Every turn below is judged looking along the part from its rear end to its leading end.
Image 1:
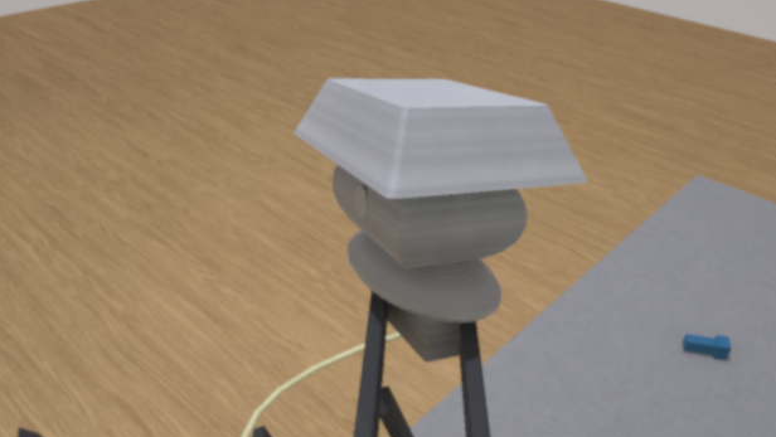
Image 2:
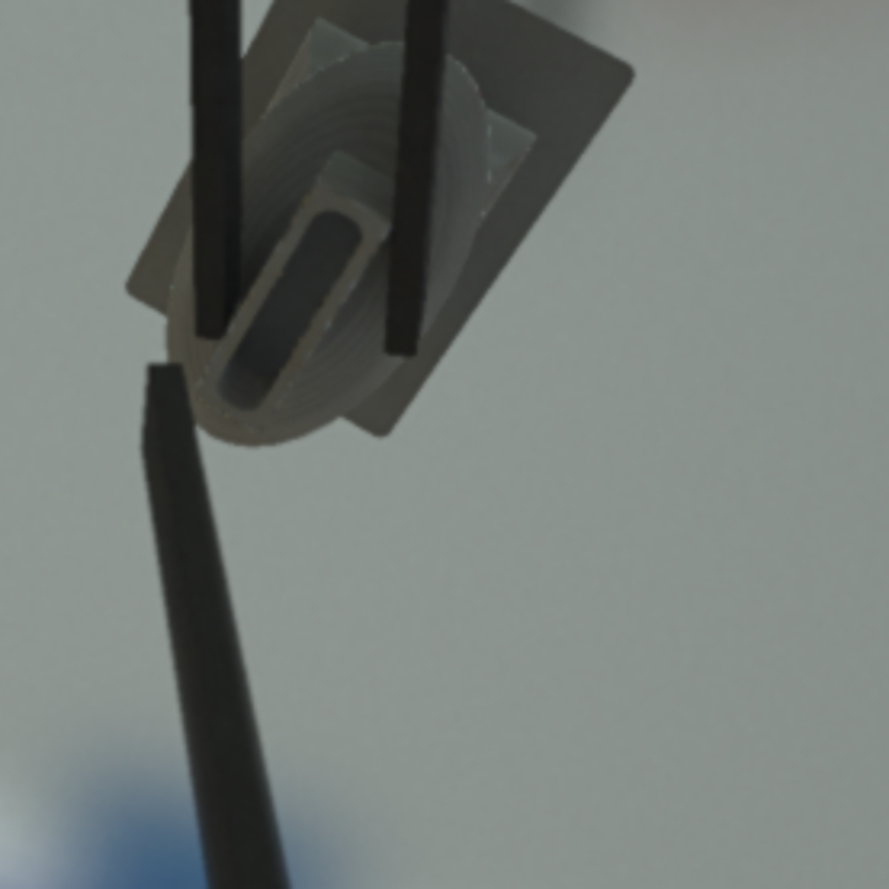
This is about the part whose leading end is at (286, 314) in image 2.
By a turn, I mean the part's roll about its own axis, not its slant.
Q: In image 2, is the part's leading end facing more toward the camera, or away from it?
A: toward
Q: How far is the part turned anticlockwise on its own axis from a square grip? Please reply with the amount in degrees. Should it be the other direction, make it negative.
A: 26
